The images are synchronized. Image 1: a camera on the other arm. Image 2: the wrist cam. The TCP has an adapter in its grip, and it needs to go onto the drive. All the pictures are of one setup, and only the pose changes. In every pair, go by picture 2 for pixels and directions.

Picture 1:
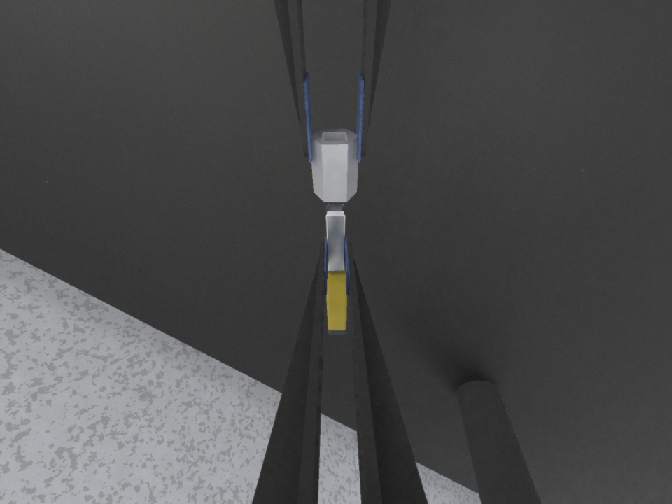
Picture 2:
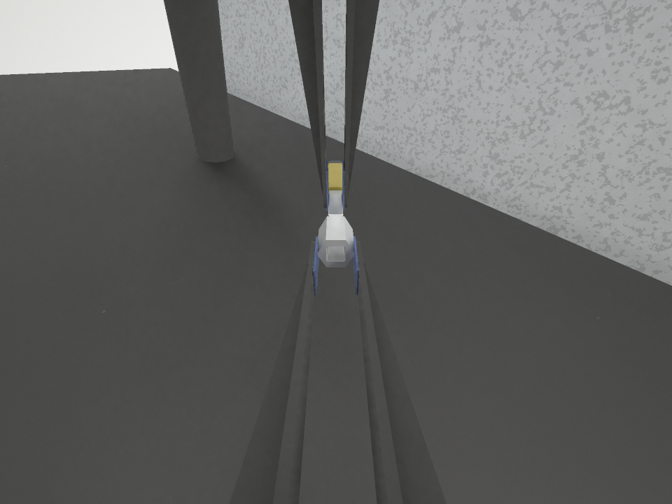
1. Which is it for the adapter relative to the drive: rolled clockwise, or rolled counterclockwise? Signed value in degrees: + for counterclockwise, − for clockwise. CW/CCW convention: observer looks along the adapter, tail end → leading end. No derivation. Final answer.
0.0

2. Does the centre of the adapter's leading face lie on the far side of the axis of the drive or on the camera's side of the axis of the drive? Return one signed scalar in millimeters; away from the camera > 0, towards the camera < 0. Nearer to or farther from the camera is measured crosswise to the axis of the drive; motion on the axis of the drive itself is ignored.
0.0

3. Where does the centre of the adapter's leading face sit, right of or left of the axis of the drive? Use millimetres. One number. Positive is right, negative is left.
0.0

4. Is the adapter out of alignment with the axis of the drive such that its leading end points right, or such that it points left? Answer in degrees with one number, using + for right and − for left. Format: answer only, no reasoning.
0.0

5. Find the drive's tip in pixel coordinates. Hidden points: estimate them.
(335, 222)

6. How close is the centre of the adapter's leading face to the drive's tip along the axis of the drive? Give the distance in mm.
8.4 mm

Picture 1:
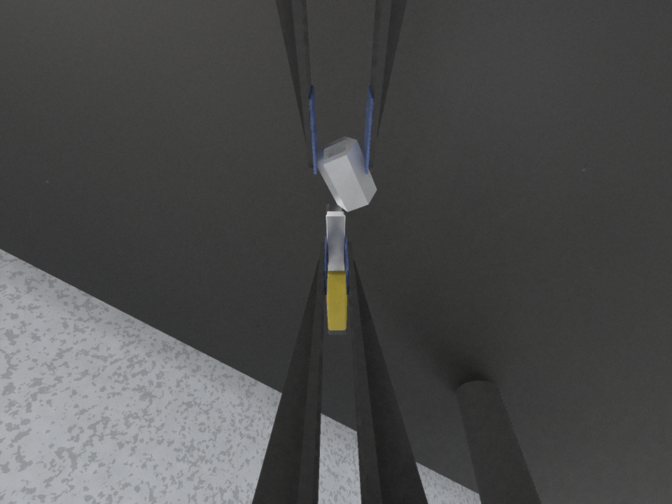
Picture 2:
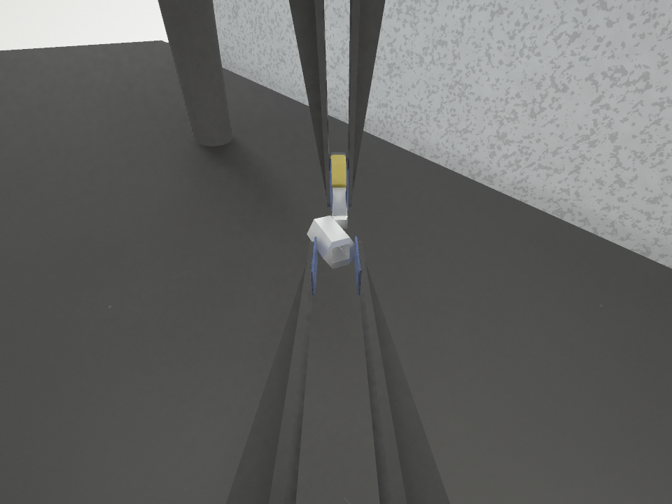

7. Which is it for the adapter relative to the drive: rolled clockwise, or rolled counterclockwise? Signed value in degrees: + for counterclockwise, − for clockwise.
-0.7

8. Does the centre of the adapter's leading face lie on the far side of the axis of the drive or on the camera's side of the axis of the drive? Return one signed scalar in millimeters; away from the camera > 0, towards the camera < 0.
+0.6

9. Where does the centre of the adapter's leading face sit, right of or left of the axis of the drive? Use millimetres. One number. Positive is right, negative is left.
-10.2

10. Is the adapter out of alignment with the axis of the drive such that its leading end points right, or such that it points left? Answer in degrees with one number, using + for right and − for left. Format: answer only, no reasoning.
-23.5

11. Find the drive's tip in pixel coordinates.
(339, 224)

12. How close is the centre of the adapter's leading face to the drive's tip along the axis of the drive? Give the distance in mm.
5.4 mm

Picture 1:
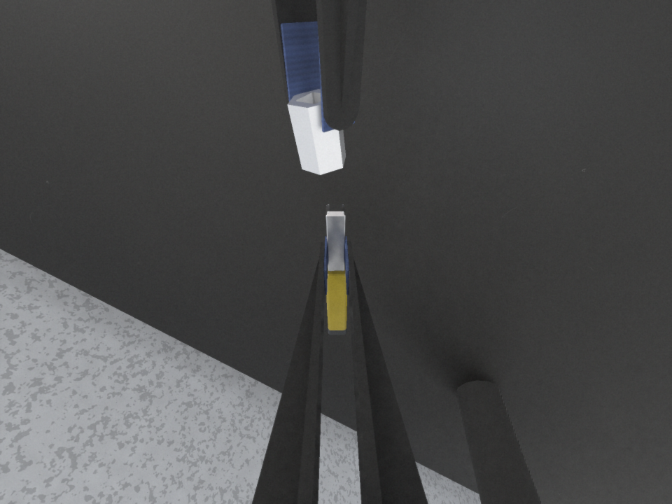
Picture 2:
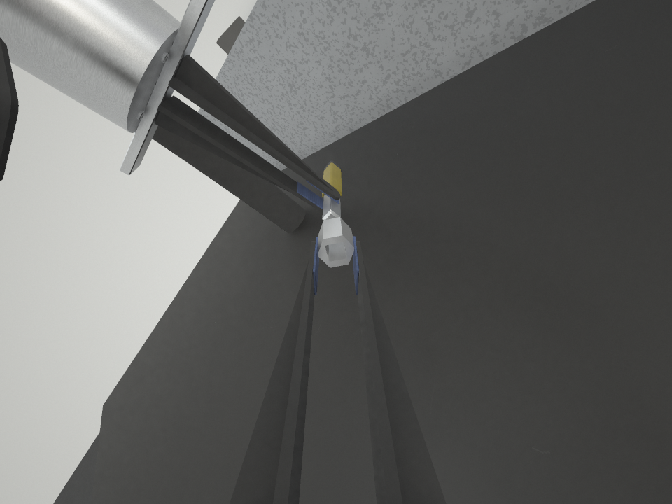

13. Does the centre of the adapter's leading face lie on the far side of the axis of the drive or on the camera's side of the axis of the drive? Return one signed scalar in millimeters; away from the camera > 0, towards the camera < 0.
-4.2

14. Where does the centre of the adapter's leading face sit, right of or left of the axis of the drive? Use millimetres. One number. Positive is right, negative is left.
+2.0

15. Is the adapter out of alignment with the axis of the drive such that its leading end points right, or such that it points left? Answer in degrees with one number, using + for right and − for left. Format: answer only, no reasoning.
-1.7

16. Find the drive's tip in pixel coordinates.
(331, 219)

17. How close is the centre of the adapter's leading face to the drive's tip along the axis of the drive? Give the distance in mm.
23.3 mm

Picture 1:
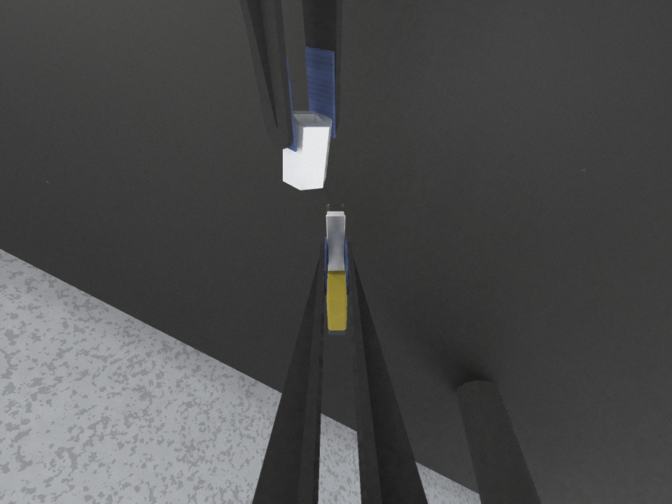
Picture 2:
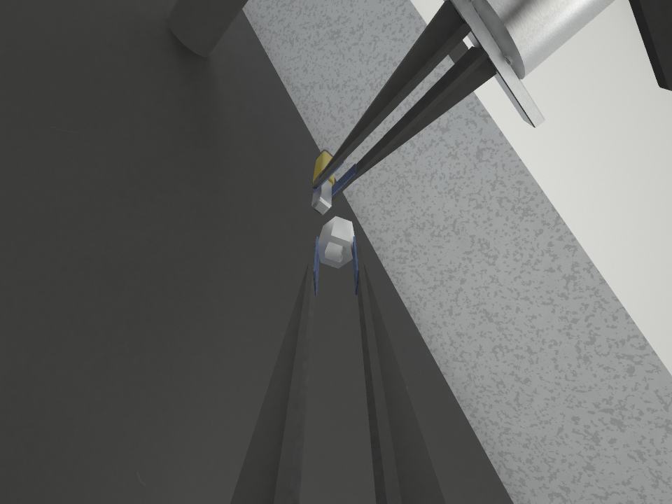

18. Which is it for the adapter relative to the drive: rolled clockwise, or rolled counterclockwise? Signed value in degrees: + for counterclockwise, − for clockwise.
+23.1

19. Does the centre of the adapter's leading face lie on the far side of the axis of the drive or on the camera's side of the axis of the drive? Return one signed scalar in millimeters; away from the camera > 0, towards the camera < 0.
+7.4

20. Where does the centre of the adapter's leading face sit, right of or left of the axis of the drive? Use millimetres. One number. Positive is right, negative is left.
+11.3

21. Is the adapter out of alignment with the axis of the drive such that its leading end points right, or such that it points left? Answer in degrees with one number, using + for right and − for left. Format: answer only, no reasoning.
+5.8

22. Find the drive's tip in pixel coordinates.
(321, 207)

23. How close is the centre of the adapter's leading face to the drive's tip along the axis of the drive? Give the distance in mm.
15.9 mm

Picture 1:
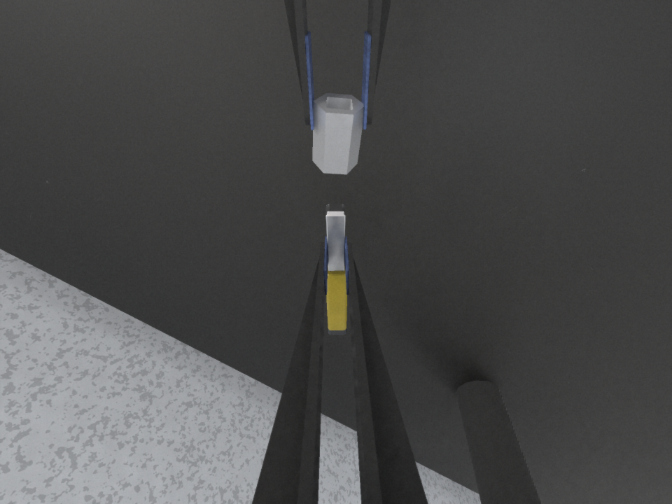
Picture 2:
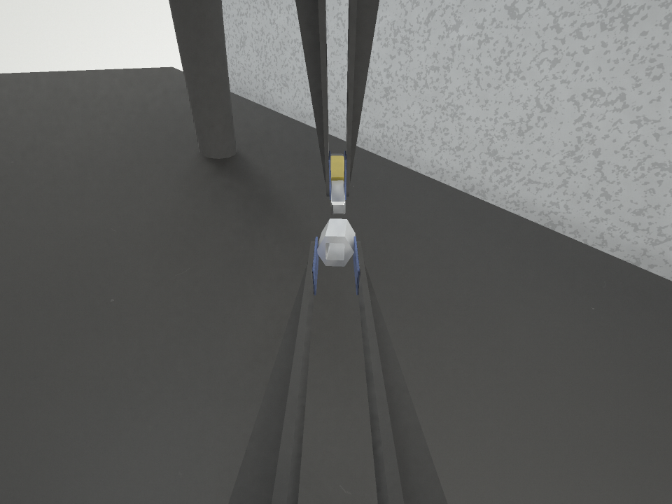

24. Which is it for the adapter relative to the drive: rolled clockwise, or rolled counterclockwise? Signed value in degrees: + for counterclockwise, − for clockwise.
0.0

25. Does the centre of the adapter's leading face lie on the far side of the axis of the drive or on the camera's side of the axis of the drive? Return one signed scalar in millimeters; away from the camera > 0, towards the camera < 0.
+5.1

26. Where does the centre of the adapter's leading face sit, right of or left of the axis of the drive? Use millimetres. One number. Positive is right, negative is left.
-0.1

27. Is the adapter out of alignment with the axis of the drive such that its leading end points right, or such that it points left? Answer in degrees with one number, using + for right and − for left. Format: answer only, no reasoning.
+4.4

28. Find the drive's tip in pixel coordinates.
(338, 209)

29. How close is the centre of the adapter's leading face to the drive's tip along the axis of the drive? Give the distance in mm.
20.5 mm

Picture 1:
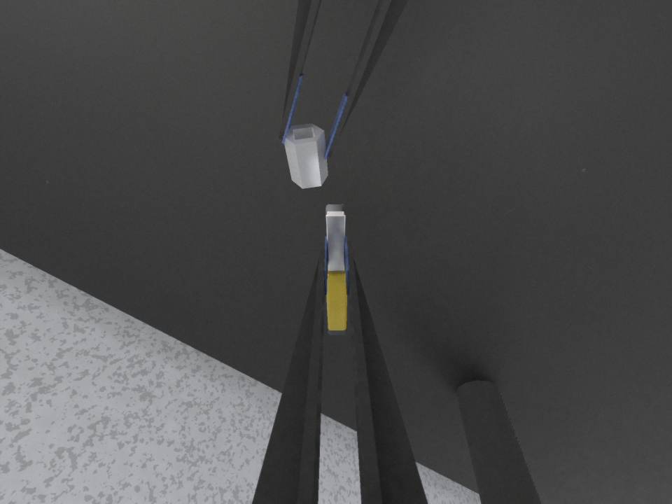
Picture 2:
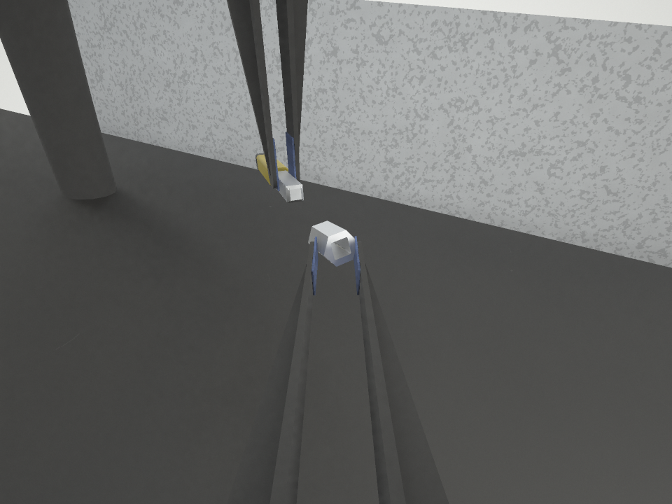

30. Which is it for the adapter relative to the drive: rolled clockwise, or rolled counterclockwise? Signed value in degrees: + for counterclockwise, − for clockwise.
+9.1

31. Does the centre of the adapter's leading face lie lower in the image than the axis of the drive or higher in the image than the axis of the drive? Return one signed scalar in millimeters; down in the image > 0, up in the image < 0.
+27.2

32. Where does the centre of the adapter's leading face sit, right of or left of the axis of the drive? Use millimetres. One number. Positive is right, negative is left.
+14.4

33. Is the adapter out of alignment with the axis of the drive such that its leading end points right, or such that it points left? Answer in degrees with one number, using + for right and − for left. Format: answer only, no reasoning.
-2.2

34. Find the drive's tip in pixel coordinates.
(295, 194)

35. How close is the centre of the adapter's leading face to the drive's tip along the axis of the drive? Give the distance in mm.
1.7 mm
